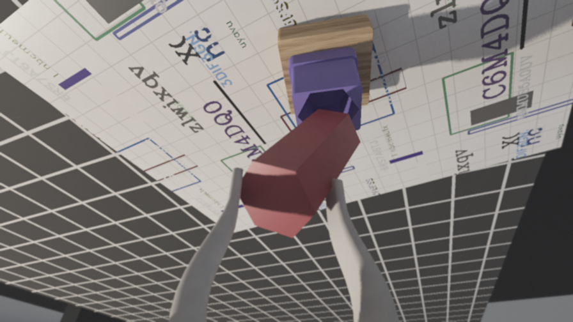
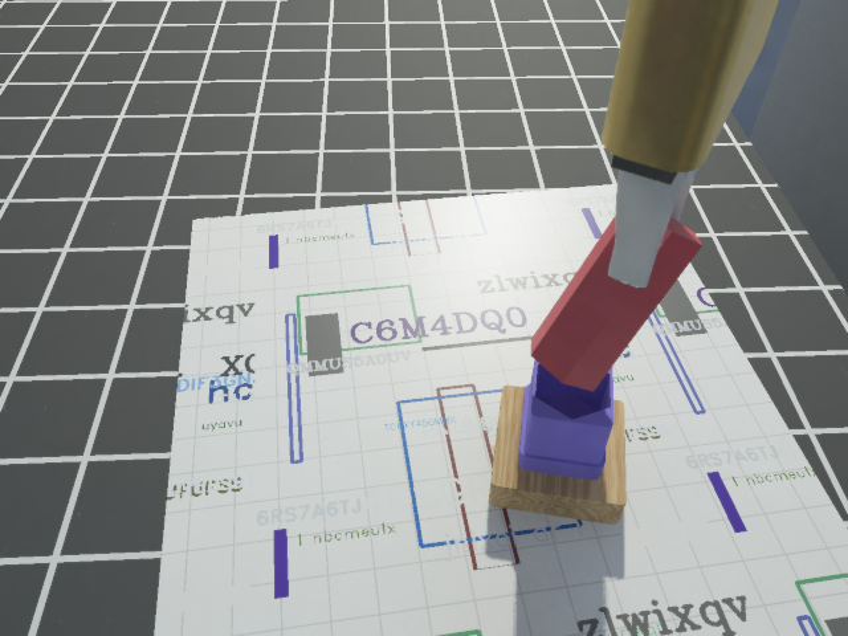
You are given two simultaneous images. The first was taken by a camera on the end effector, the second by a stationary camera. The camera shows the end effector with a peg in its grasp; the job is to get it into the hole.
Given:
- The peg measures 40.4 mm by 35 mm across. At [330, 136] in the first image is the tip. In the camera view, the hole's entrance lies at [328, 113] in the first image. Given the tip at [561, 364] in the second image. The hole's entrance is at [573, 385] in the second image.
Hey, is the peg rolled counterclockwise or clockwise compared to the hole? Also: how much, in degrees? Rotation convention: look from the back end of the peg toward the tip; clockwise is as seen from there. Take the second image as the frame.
Clockwise, 5 degrees

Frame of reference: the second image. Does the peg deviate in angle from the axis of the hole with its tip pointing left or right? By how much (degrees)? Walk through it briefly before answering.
Tip at [561, 364]
30 mm back along its center line: [596, 316]
If it were straight, that would be at [570, 322]
The difference has a component of 23.2 px right
At about 2.19 px/mm, that's 23.2 / 2.19 = 10.6 mm
Its back end leans asin(10.6 / 30) = 21° that way, so its tip points left
Answer: Left, 21 degrees

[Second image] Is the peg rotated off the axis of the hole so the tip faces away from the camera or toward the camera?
Toward

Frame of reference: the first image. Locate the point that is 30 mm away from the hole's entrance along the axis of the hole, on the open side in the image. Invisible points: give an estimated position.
[332, 144]

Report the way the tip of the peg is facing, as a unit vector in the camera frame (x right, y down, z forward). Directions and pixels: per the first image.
[0.42, -0.41, 0.81]

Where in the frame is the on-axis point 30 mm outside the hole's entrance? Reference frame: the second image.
[583, 345]

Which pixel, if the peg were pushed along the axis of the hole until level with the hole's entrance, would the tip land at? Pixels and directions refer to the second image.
[557, 383]

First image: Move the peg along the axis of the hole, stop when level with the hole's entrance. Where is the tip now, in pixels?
[328, 121]
